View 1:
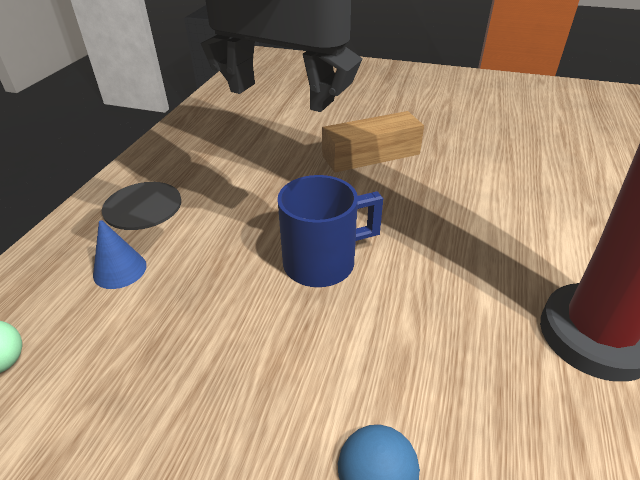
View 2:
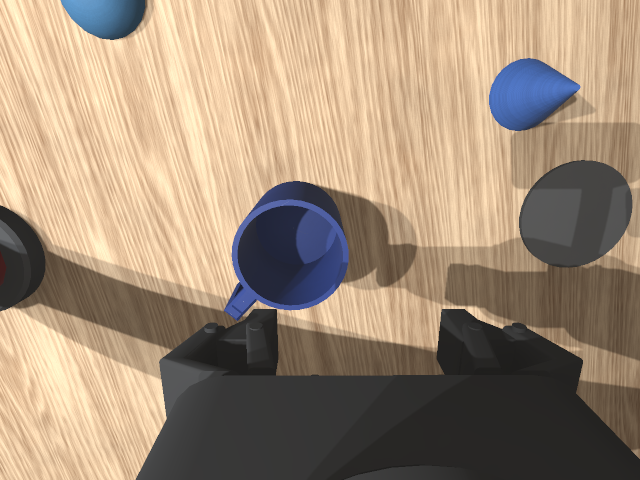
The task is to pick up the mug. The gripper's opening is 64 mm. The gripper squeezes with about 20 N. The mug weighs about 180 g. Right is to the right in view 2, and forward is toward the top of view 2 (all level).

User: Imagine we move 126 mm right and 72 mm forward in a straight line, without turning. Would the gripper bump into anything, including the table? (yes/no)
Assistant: no
